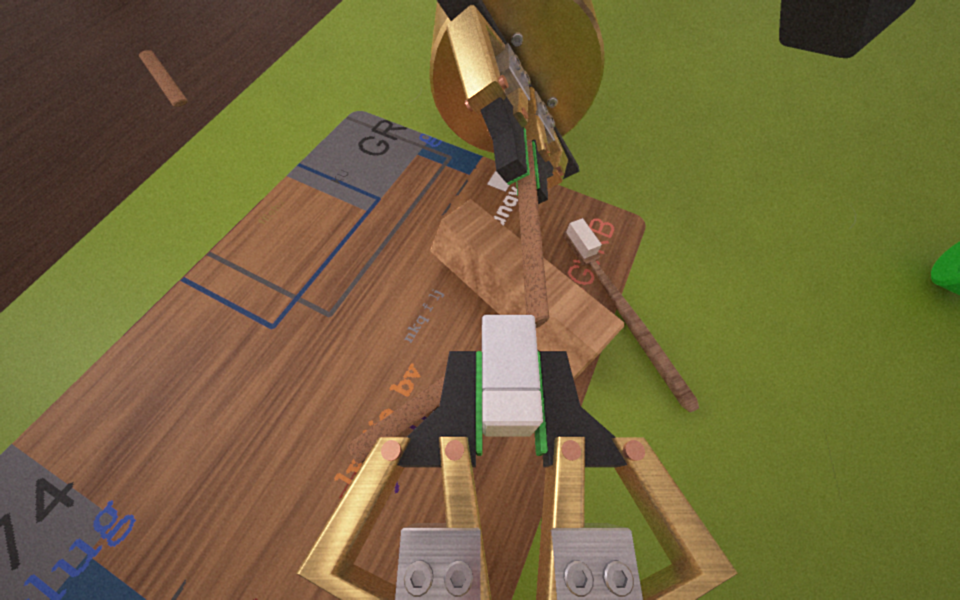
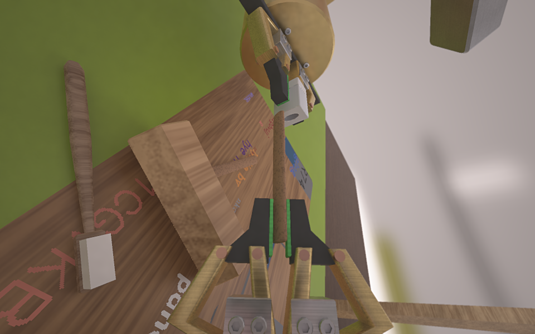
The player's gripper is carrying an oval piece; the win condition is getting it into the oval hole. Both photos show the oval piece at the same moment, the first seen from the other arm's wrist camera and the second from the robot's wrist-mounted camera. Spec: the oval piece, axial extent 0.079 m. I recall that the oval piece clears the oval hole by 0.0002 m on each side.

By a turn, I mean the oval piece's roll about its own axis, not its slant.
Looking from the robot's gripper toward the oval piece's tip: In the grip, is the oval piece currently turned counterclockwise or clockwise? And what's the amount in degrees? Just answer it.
Clockwise, 30 degrees
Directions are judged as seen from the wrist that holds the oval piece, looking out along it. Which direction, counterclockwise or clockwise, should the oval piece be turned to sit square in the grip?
Counterclockwise
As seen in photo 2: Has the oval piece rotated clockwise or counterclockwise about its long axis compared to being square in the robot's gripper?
Clockwise
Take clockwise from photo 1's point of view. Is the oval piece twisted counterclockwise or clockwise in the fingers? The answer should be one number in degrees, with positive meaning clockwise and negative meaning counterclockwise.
-30
